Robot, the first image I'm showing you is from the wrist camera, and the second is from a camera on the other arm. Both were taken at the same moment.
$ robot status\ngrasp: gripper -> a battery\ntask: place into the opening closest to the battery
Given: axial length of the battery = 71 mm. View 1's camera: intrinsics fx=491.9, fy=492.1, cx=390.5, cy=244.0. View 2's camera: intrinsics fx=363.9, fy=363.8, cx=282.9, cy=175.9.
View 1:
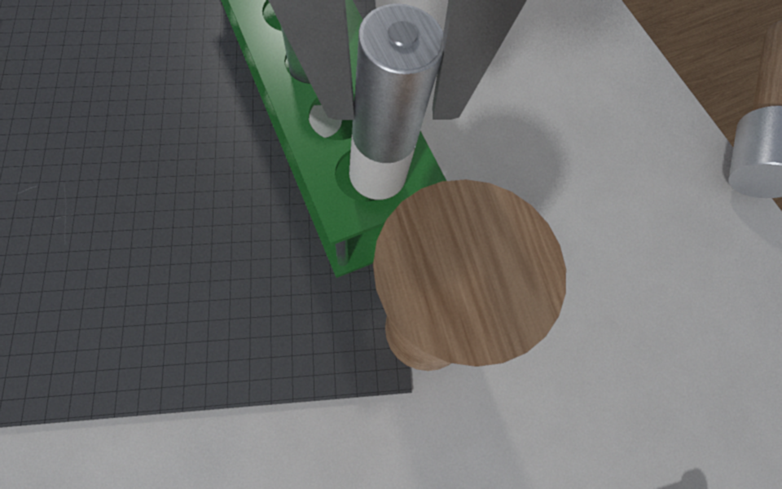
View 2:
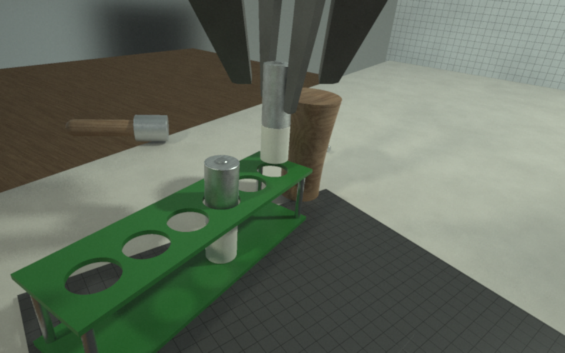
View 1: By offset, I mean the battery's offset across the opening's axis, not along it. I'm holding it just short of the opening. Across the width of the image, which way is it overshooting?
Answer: To the right.

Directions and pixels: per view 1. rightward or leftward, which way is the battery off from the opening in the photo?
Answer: rightward

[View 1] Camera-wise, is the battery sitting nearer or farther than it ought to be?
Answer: nearer

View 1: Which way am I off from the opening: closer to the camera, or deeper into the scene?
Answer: Closer to the camera.

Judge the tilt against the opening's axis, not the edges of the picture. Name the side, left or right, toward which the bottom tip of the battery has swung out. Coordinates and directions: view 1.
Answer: left

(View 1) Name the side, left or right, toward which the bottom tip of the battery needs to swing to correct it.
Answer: right

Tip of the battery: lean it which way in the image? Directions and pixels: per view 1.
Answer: Right
